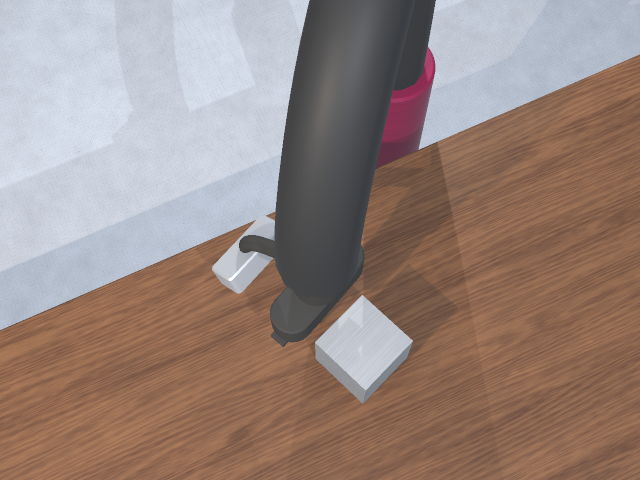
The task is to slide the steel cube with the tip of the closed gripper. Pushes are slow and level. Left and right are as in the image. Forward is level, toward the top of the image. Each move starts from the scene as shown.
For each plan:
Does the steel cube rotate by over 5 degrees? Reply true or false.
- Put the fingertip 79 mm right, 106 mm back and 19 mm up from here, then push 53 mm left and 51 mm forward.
true
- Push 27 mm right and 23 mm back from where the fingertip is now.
false
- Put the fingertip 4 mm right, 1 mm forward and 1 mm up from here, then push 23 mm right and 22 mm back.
false
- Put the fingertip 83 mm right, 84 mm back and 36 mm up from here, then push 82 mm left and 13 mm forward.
true
